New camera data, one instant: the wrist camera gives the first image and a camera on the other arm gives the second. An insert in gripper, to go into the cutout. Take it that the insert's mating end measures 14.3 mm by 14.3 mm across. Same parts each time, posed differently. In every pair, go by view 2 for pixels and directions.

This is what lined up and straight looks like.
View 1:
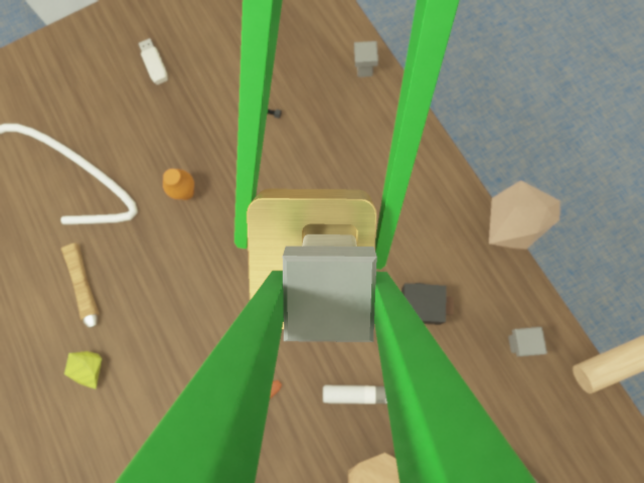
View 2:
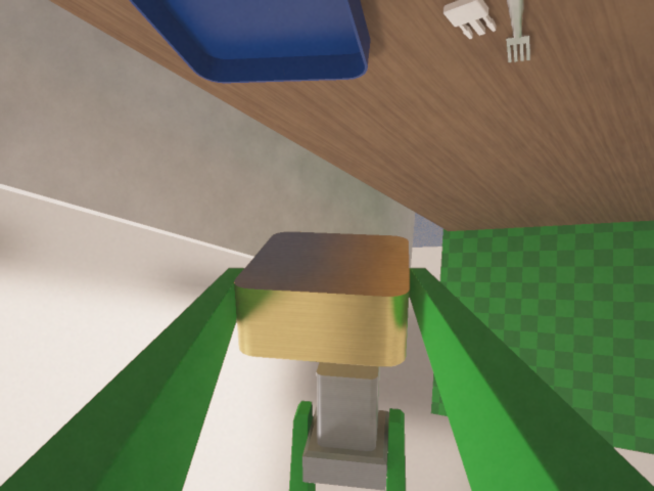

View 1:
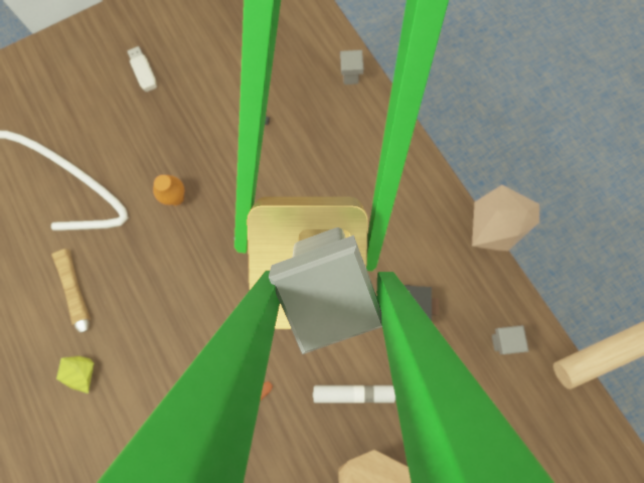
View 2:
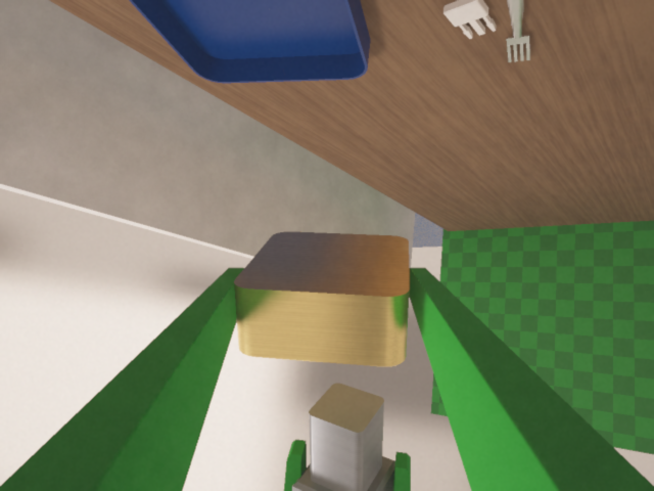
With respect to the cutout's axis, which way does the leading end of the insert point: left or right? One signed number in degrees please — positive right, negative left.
0
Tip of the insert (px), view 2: [347, 406]
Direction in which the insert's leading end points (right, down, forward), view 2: [-0.01, -0.94, -0.35]

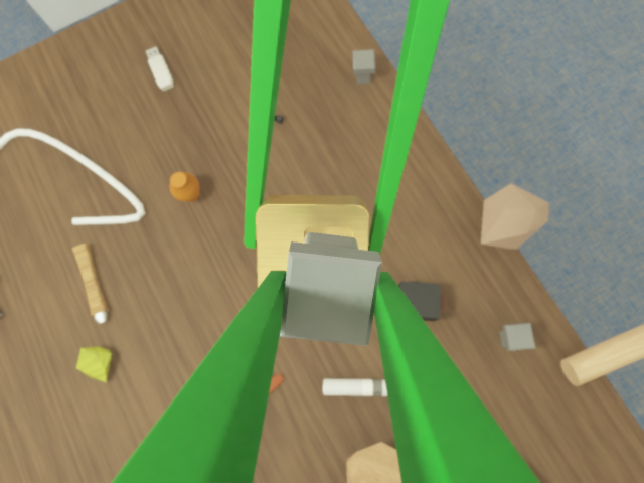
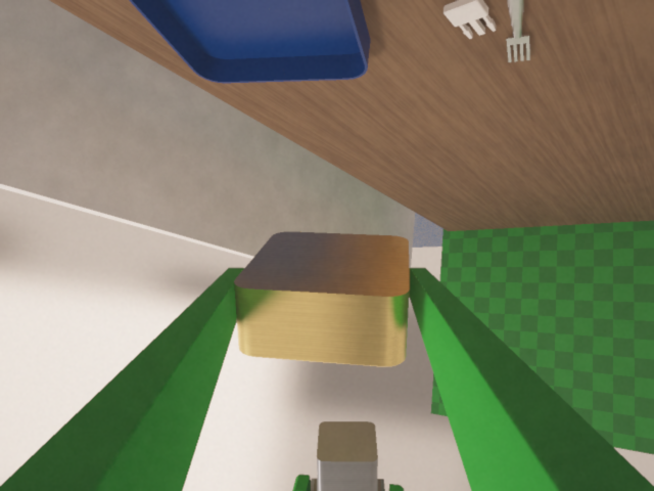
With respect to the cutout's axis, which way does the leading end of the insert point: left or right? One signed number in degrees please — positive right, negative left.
-1
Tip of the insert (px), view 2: [347, 440]
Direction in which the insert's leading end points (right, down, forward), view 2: [-0.02, -0.95, -0.32]

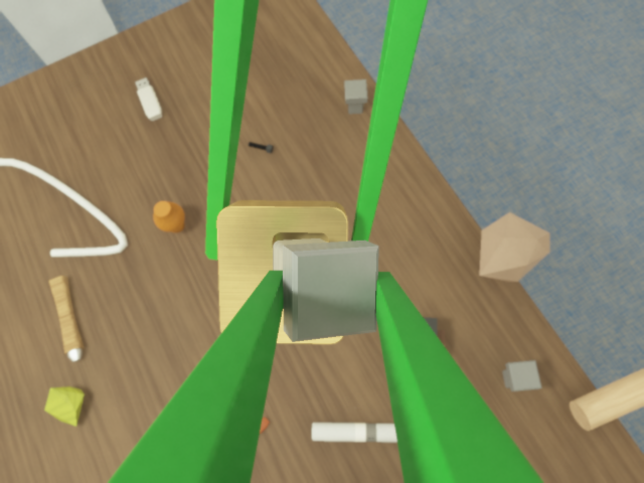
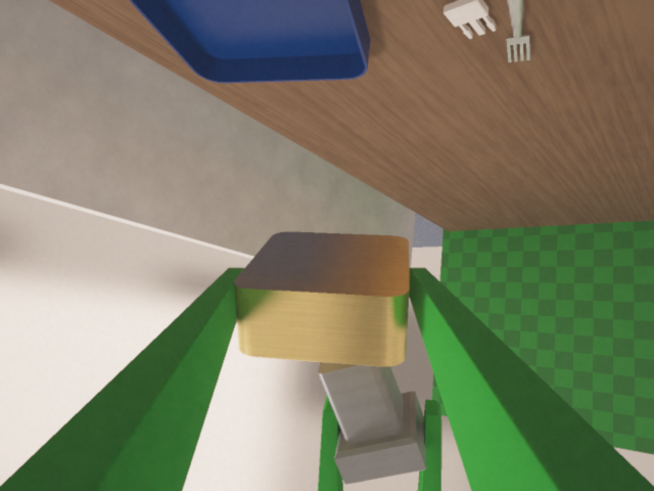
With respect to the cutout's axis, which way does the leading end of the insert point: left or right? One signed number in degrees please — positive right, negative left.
-20
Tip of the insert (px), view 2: [349, 352]
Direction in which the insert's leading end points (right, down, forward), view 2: [-0.35, -0.91, -0.24]

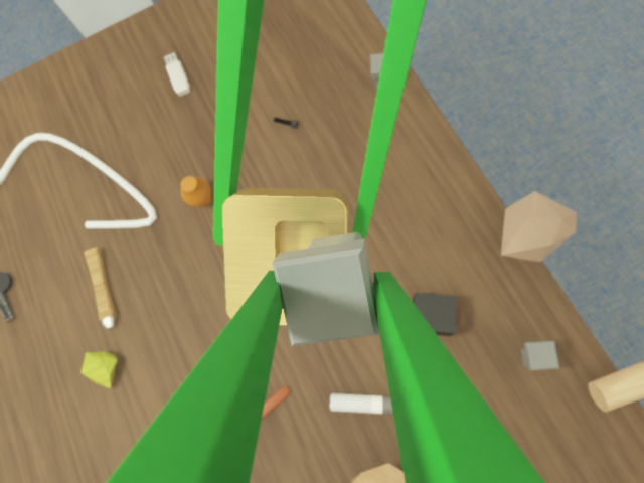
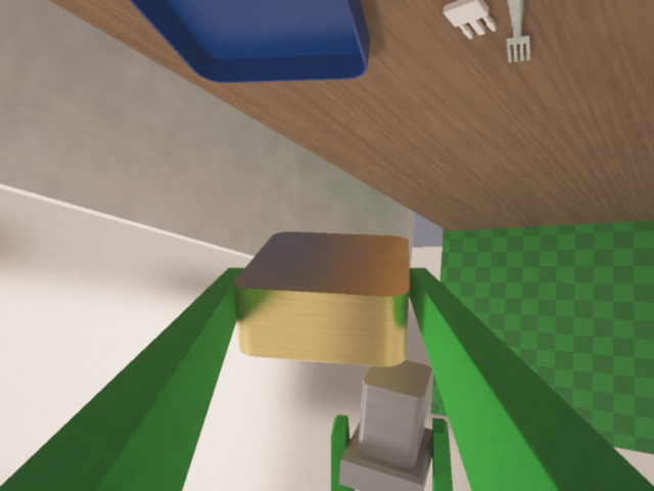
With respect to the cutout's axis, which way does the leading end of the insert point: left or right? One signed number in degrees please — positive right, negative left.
+3
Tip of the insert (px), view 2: [398, 374]
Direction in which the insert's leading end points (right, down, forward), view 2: [0.05, -0.94, -0.33]

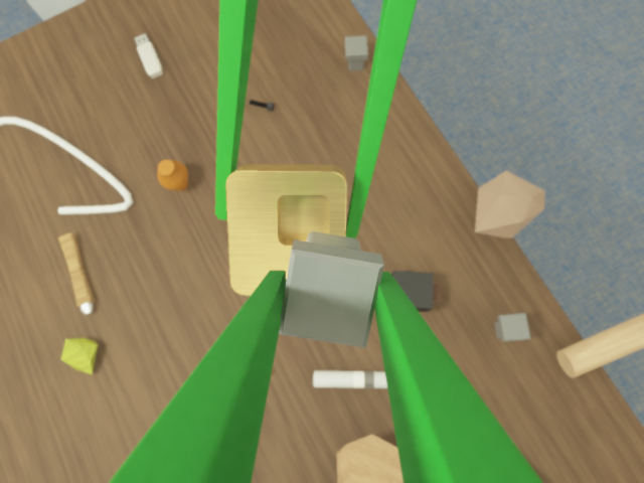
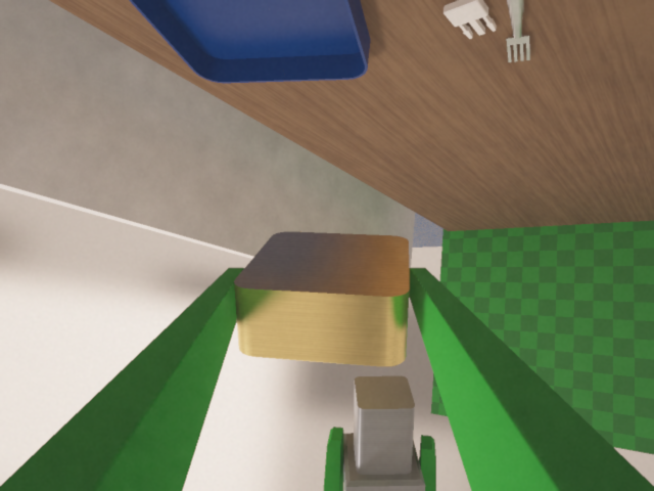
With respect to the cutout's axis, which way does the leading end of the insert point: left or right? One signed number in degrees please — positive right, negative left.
0
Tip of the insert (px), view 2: [383, 391]
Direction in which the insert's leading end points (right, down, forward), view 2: [0.00, -0.95, -0.32]
